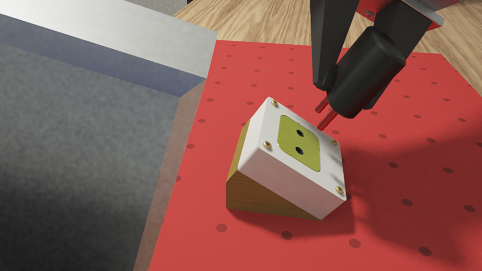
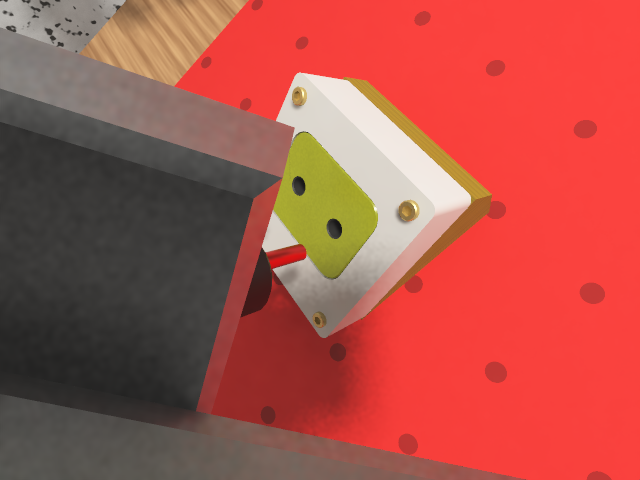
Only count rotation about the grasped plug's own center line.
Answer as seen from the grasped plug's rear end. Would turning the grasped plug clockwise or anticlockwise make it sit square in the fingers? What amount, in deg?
10 degrees anticlockwise
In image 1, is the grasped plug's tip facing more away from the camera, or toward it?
Away
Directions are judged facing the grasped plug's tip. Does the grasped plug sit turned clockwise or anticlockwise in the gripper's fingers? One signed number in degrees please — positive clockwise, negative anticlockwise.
-10
